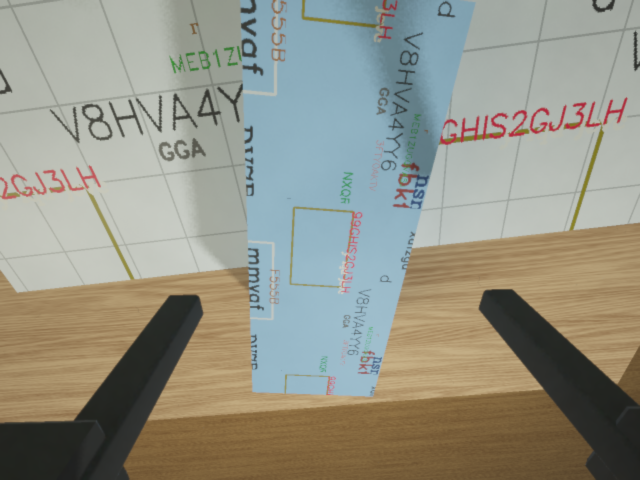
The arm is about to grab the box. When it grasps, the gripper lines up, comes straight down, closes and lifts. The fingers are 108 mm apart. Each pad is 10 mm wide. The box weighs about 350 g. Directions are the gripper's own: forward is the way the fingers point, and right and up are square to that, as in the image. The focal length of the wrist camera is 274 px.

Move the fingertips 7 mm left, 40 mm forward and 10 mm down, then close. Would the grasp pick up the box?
Yes.

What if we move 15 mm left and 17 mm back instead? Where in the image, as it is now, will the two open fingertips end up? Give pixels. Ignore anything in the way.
[140, 337] and [463, 330]

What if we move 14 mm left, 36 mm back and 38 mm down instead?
[141, 467] and [467, 458]

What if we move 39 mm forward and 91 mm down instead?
[250, 376] and [414, 372]

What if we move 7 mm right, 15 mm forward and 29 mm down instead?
[240, 332] and [463, 327]
